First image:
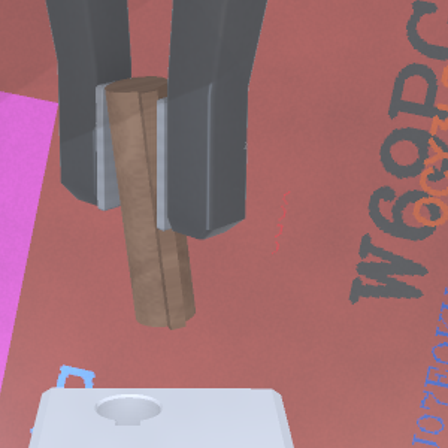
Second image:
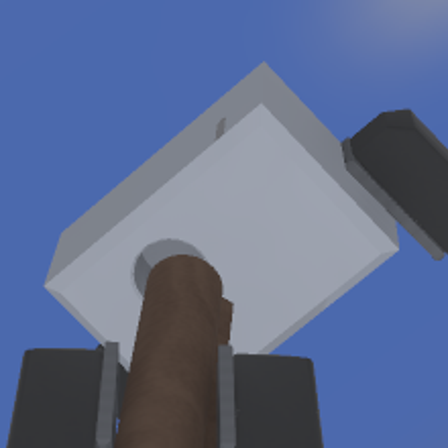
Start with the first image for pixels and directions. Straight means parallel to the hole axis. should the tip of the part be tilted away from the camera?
no

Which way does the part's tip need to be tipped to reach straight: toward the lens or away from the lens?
Toward the lens, by 5°.

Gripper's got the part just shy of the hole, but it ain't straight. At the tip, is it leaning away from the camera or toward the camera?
Away

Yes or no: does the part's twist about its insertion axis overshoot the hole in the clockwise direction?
No

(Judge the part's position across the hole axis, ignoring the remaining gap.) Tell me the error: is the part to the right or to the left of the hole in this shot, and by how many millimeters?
To the right, 4.8 millimeters

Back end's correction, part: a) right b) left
a

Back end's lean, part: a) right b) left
b

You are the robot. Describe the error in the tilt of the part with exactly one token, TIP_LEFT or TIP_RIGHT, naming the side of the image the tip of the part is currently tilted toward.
TIP_RIGHT

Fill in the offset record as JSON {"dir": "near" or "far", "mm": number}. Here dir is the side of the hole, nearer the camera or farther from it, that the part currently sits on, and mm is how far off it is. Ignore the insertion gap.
{"dir": "far", "mm": 1.7}

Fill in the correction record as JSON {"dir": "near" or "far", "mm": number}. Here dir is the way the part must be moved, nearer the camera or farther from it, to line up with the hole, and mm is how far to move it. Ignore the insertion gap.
{"dir": "near", "mm": 1.7}
